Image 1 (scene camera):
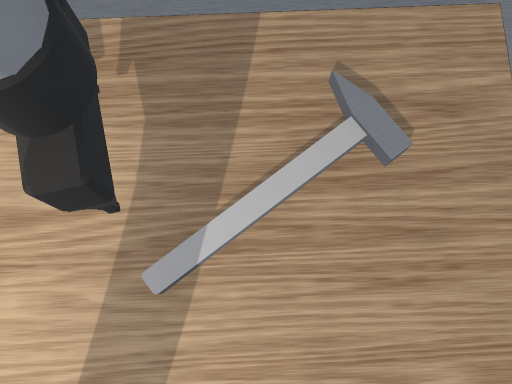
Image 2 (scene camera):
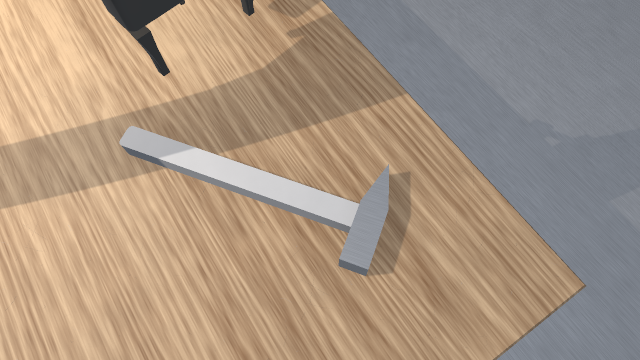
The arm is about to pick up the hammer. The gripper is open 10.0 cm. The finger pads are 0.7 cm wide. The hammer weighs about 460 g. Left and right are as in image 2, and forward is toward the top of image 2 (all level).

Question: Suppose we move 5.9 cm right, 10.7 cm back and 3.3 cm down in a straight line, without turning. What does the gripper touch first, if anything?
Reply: The hammer
